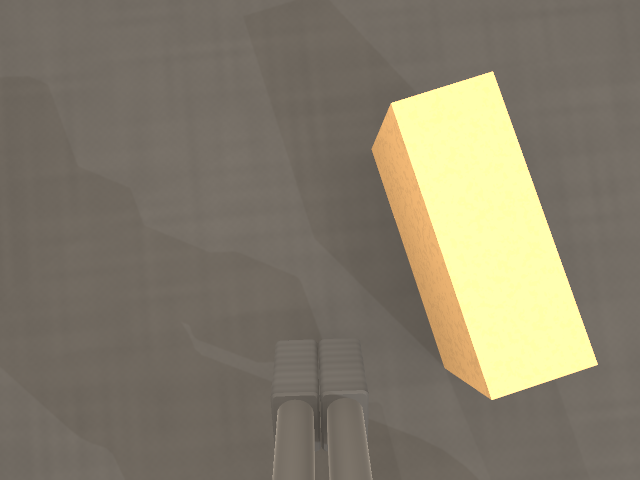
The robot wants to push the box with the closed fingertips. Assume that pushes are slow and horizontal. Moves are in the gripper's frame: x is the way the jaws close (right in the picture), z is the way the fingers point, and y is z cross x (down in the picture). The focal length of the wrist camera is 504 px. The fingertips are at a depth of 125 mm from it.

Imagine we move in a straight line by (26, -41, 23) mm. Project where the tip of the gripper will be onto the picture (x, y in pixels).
(415, 177)

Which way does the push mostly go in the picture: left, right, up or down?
up

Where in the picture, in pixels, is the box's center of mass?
(465, 238)

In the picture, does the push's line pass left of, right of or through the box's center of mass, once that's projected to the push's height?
Left of it

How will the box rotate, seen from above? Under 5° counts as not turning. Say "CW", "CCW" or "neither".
CW
